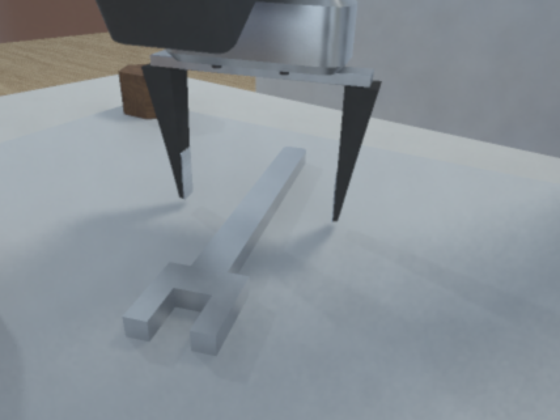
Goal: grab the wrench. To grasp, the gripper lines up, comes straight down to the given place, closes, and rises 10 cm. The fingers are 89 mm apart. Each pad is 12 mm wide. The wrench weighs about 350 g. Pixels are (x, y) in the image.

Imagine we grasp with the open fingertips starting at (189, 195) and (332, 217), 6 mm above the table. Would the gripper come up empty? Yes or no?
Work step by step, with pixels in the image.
Way in: clear.
The fingers overlap it by 4 mm from their tips.
Width at the pads: 17 mm
Once gripped, the pads press on it head-on.
Weight: about 350 g
Center of mass: (247, 223), 21 mm horizontally from the middle of where it's gripped
The pads can hold that.
Answer: No
